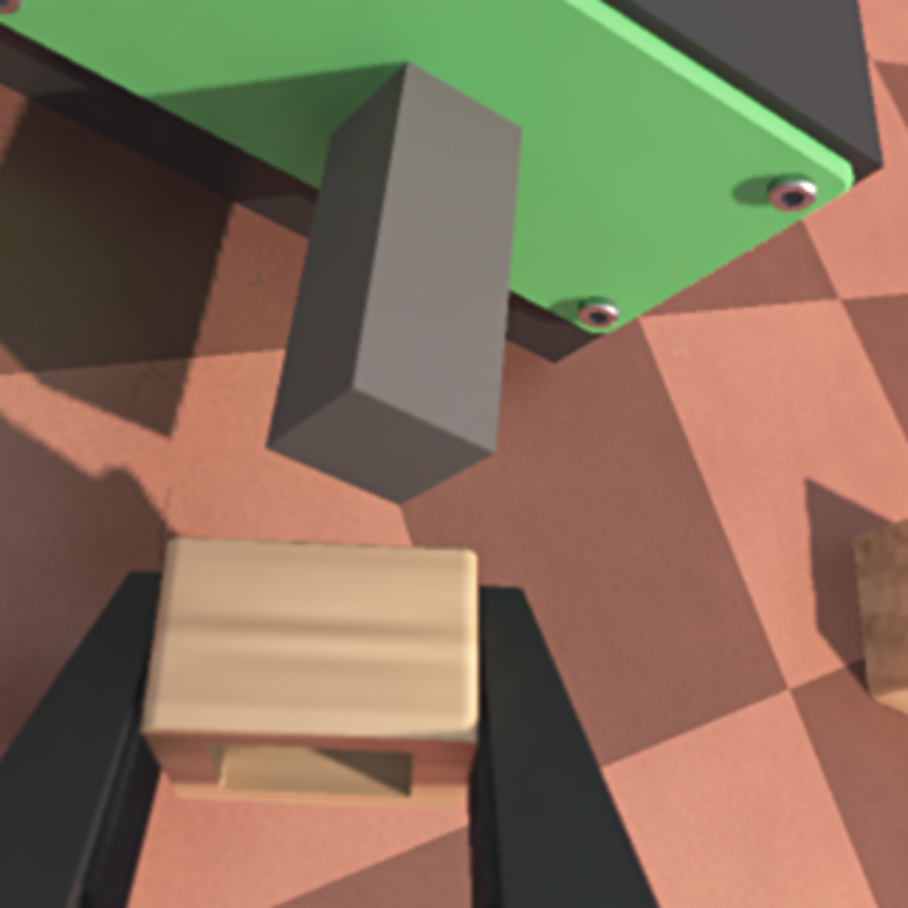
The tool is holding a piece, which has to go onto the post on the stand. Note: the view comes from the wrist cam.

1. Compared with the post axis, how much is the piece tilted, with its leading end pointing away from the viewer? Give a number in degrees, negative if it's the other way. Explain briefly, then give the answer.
If it were straight, the piece would be seen about 68° from end-on
It's seen about 71° from end-on
Its tail end leans 71 - 68 = 3° away from the viewer, so its leading end points toward the viewer
Answer: -3
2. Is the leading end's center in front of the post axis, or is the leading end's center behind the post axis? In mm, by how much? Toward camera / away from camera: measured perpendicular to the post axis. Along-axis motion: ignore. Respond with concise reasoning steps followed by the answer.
Leading end at x=325, y=594, post at x=377, y=450
Gap along the axis ≈ 12.3 mm
Pushed straight on, it lands at x=346, y=469
Its miss has a component of 23.5 px away from the viewer
Scale that way ≈ 5.09 px/mm
Offset = 23.5 / 5.09 = 4.6 mm
Answer: Behind, 4.6 mm
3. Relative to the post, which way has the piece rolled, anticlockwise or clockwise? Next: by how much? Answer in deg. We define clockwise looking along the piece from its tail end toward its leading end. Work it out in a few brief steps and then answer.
Across its leading end, its midline runs from x=184, y=588 to x=467, y=600
Matched to the post, that would run from x=199, y=561 to x=440, y=624
So it's rolled about 33° anticlockwise
Answer: Anticlockwise, 33 degrees
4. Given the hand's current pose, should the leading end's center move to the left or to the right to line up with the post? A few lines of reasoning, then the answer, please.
Leading end at x=325, y=594, post at x=377, y=450
Gap along the axis ≈ 12.3 mm
Pushed straight on, it lands at x=346, y=469
Its miss has a component of 28.1 px to the left
Scale that way ≈ 10.76 px/mm
Offset = 28.1 / 10.76 = 2.6 mm
Answer: Right
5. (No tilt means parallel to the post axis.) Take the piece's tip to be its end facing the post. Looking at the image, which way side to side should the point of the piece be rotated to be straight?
Right
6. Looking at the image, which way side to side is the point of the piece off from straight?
Left
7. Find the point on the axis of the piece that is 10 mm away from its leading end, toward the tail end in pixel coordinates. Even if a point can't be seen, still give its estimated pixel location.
x=317, y=712
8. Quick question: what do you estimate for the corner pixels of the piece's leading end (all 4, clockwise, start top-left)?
x=166, y=534, x=477, y=547, x=458, y=644, x=199, y=633
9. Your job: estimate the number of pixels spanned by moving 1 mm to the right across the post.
10.9
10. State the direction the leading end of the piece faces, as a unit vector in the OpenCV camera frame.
[0.04, -0.81, 0.59]
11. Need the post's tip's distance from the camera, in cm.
12.0 cm
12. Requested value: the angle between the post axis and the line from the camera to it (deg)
62 degrees
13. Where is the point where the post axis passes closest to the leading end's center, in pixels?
x=358, y=578
